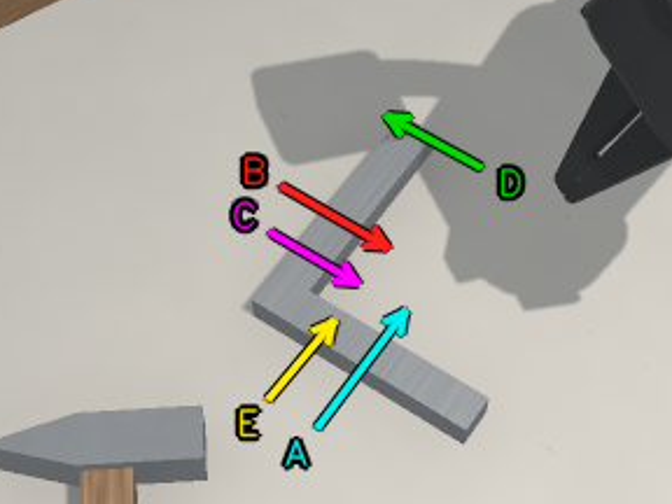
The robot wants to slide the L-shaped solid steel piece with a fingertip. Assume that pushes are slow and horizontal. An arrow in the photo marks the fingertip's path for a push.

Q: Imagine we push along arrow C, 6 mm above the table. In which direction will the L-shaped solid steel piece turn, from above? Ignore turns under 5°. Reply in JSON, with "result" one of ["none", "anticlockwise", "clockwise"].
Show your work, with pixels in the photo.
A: The push goes from (271, 233) to (356, 282).
In the photo, it goes mostly right.
The center of mass is at (362, 282).
The push's line passes through the center of mass.
Pushing right, through the center of mass, slides it with almost no turn.
Answer: {"result": "none"}
